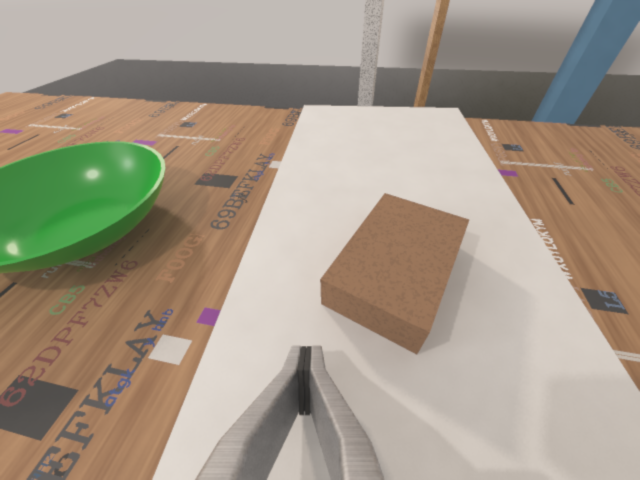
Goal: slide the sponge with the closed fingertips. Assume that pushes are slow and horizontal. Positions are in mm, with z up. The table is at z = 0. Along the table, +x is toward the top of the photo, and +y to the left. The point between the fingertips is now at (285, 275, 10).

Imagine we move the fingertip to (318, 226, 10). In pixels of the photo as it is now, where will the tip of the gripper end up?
(391, 308)

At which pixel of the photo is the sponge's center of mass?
(398, 260)

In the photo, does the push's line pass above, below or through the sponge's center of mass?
Below it

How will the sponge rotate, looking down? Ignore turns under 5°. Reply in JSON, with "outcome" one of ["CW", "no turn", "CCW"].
{"outcome": "CCW"}
